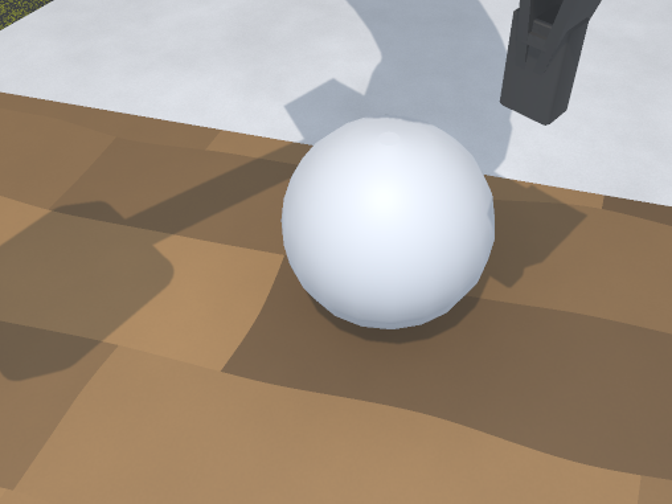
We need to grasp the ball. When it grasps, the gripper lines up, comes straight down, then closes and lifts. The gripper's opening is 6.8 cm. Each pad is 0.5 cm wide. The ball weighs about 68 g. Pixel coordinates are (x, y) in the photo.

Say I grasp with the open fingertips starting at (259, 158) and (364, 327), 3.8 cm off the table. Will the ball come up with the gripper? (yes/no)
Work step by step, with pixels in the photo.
Way in: clear.
The fingers overlap it by 1.1 cm from their tips.
They meet a corner or a slope.
That's too steep for friction to hold.
Answer: no
